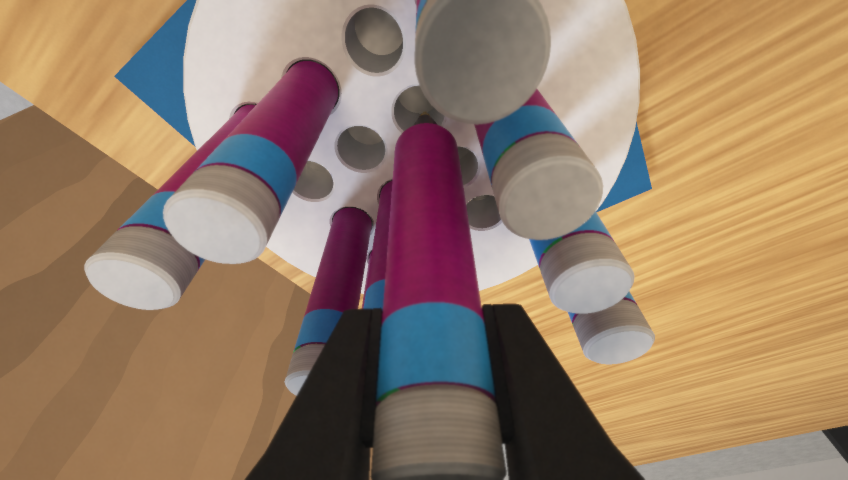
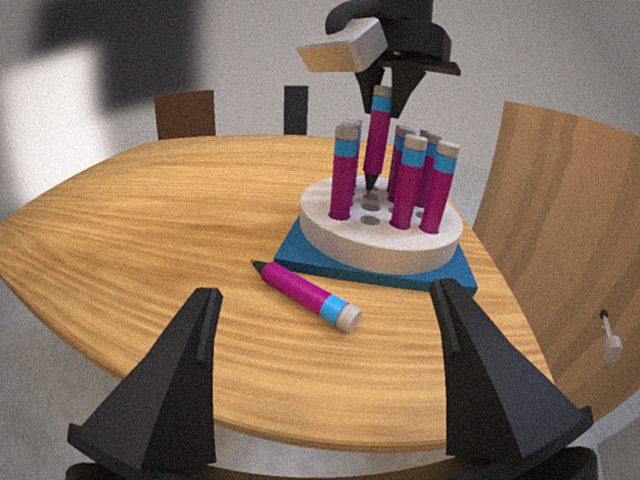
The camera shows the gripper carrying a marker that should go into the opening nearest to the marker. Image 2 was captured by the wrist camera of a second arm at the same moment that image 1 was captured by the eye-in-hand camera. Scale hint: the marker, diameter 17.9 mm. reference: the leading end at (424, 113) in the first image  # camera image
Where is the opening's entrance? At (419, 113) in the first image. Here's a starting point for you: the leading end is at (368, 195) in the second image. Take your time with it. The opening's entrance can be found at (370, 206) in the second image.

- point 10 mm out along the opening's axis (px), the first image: (419, 124)
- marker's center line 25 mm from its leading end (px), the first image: (426, 156)
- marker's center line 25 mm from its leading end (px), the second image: (372, 169)
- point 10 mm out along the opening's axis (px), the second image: (371, 197)
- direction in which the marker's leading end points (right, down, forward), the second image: [-0.10, 0.87, 0.48]
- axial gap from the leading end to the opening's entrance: 13.3 mm
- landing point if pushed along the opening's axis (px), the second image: (366, 207)
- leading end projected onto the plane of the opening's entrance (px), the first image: (424, 99)

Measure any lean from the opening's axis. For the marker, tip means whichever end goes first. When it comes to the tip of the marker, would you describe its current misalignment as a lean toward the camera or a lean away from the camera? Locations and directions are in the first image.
Toward

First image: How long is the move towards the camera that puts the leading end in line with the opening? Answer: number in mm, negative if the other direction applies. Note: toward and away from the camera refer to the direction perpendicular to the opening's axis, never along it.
-5.0

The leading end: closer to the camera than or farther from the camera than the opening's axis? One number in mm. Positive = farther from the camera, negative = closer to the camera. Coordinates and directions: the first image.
-5.0

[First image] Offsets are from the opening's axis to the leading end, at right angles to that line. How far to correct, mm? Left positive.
1.8 mm

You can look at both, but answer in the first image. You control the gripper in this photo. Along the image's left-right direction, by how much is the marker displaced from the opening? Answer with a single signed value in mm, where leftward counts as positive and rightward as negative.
-1.8 mm
